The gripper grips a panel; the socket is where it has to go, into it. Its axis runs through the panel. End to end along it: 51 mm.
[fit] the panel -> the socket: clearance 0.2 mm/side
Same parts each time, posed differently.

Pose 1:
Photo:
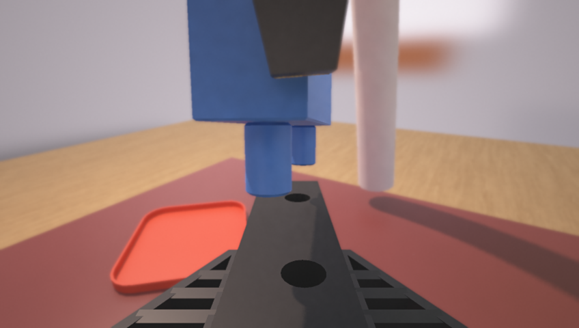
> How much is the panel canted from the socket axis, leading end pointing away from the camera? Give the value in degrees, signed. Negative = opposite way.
-6
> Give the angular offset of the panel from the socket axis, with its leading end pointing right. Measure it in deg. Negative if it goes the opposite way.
0
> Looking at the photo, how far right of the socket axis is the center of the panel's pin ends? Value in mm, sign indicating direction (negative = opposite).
-2.5
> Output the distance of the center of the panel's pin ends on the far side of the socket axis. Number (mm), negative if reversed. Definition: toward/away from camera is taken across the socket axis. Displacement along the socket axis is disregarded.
0.7
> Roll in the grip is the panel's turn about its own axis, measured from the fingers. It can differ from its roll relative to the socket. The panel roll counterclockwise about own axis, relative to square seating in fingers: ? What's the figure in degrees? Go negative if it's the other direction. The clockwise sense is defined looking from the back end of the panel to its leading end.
-11
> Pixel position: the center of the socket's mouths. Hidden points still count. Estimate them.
(299, 224)
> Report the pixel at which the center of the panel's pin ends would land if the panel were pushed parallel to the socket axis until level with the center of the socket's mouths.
(290, 223)

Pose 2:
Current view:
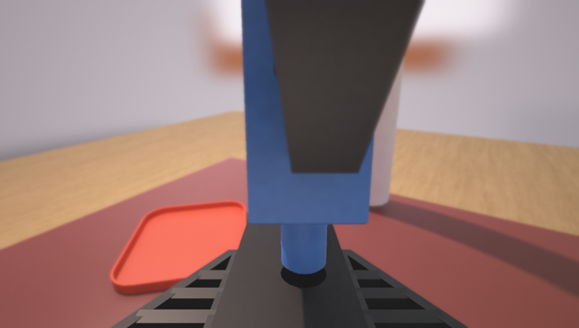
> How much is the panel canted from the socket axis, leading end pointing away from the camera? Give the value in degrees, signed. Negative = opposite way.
0
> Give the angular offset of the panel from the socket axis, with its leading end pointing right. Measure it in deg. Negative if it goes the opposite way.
0
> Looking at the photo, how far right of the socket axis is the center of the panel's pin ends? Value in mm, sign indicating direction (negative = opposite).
0.0
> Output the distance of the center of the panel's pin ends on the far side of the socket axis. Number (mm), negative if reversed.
0.0
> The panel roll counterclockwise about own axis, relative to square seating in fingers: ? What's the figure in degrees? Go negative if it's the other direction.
0
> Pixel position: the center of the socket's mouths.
(299, 224)
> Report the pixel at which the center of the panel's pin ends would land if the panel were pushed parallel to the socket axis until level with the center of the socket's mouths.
(299, 224)

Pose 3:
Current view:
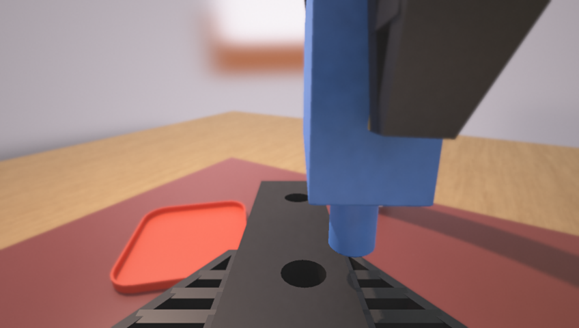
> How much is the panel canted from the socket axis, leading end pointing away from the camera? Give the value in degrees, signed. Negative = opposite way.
2
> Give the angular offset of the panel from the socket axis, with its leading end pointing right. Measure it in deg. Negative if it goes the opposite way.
0
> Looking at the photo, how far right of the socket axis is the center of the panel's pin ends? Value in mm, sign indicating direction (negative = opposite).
10.0
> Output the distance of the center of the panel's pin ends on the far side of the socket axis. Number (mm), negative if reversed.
1.1
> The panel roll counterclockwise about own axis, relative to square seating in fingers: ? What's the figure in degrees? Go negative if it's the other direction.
-2
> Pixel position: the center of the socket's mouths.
(299, 224)
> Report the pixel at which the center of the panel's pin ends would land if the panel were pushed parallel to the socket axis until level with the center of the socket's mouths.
(335, 224)

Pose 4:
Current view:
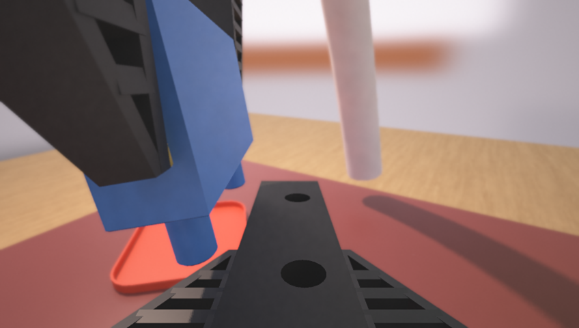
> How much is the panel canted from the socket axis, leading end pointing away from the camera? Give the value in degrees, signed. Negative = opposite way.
2
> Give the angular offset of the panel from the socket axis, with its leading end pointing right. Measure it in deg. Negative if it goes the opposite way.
10
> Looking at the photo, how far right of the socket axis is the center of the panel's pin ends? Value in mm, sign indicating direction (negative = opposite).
-22.3
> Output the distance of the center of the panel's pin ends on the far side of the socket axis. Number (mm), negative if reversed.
7.8
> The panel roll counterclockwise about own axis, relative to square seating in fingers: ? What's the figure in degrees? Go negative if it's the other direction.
0
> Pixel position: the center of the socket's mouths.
(299, 224)
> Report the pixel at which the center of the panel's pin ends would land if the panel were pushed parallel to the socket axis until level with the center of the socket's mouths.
(221, 217)
